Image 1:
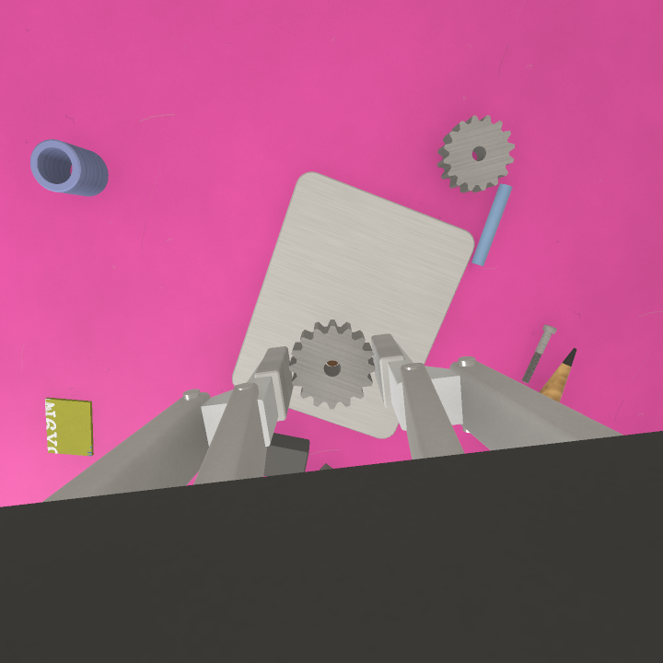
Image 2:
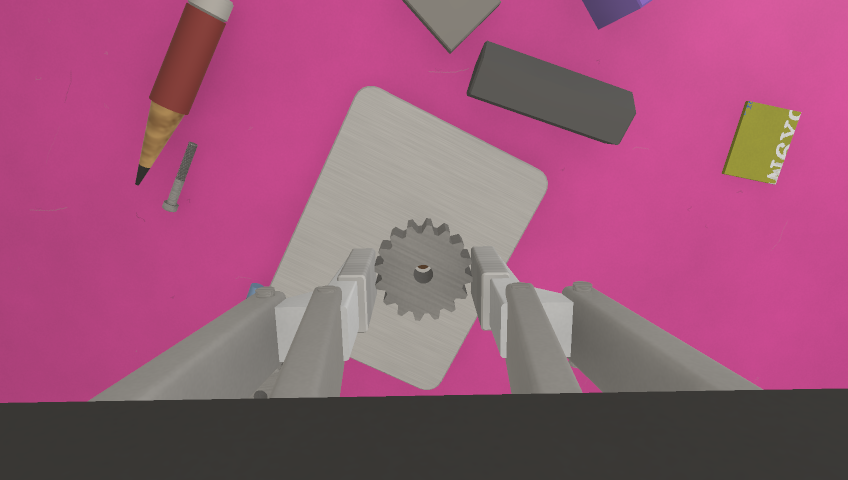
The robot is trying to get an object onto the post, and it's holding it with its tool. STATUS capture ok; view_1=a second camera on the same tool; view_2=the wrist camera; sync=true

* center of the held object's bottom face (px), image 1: [332, 359]
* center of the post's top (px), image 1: [332, 360]
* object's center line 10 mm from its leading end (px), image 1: [332, 366]
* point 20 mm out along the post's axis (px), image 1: [332, 376]
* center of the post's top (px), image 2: [422, 262]
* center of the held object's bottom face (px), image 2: [423, 263]
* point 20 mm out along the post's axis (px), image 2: [423, 279]
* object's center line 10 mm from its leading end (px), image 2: [423, 272]
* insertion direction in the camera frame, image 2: [0.00, -0.22, 0.97]
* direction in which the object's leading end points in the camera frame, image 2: [0.00, -0.22, 0.97]
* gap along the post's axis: 0 mm
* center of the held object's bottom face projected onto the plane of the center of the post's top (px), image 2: [423, 263]
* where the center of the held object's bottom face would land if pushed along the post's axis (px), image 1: [332, 358]
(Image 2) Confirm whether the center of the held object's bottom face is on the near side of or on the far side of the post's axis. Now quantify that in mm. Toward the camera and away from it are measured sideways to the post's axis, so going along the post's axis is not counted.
1 mm to the far side
